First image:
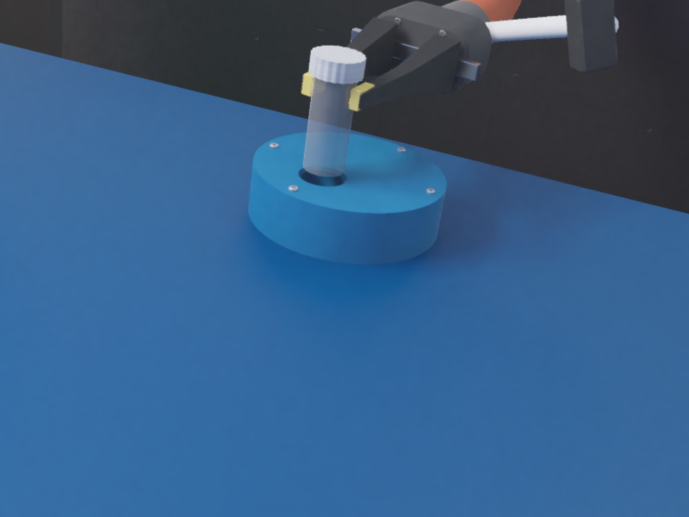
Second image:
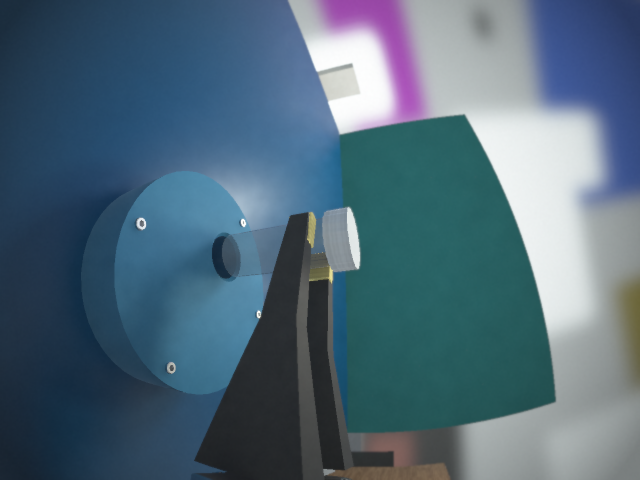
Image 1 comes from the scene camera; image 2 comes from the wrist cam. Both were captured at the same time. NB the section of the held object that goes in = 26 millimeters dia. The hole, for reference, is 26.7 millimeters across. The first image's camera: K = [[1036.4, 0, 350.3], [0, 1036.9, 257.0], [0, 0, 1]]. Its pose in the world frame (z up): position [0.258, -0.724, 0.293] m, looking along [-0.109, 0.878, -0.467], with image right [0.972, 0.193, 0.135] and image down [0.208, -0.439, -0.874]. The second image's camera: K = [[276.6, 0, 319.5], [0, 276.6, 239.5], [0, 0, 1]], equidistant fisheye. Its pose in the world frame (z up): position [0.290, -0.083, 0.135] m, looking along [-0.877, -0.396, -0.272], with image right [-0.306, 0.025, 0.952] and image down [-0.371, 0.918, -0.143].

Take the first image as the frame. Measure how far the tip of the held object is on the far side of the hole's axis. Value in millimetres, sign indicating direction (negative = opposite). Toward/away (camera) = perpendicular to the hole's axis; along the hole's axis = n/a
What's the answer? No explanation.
-0.1
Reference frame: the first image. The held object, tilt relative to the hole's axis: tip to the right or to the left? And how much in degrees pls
right, 0.1 deg
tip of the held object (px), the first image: (323, 169)
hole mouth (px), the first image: (322, 176)
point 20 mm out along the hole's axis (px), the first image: (326, 146)
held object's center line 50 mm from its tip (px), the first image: (333, 92)
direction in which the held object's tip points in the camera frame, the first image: [-0.13, 0.87, 0.47]
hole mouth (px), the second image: (227, 256)
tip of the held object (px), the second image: (233, 255)
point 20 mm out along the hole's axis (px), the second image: (254, 252)
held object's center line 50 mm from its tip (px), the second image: (310, 244)
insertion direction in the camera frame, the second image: [-0.95, 0.14, 0.27]
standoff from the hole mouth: 4.7 mm
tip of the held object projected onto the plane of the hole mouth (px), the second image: (227, 256)
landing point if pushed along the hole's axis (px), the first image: (322, 176)
